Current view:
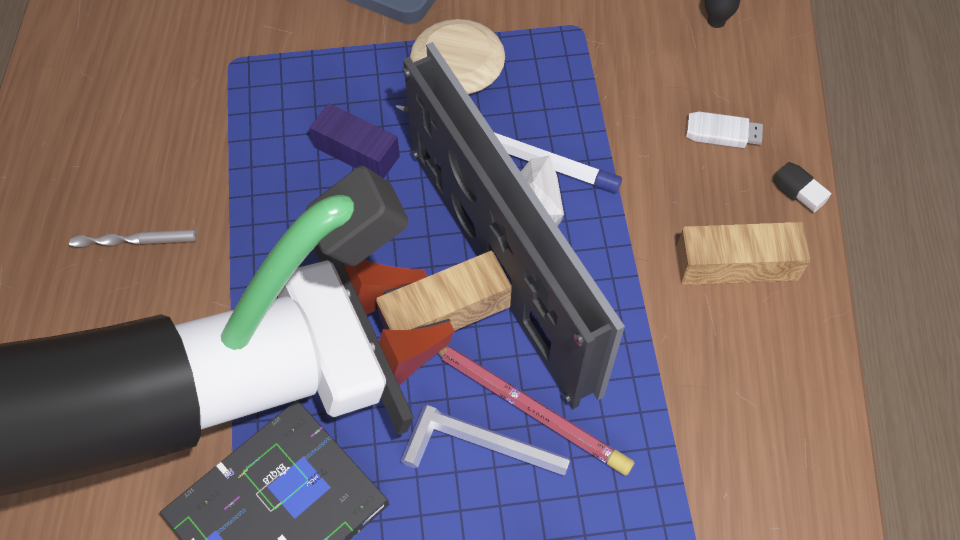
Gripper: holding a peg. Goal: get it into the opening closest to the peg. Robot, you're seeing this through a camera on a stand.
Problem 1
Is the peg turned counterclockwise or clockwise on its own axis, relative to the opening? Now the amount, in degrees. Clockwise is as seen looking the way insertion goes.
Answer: 0°

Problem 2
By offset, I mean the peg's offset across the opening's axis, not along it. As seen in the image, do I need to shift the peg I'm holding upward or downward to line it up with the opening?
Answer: upward

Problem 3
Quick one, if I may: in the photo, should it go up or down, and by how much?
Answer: Up, 4 mm

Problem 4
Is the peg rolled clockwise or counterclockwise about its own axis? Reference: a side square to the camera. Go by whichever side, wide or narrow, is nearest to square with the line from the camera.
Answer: counterclockwise

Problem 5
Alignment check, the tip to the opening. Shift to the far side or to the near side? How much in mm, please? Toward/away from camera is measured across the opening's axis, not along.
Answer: Hard to tell from this view: probably between 4 mm to the near side and 6 mm to the far side. A closer look or another angle would help.

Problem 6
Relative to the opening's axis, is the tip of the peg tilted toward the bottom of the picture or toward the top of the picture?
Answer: down

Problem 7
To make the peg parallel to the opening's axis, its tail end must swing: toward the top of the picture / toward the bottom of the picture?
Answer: down
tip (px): [501, 278]
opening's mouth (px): [499, 271]
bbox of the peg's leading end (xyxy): [492, 252, 511, 304]
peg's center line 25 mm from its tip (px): [461, 295]
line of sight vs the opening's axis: 76°

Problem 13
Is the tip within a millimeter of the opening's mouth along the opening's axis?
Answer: yes
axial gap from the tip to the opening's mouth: 1 mm
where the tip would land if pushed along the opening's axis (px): [503, 277]
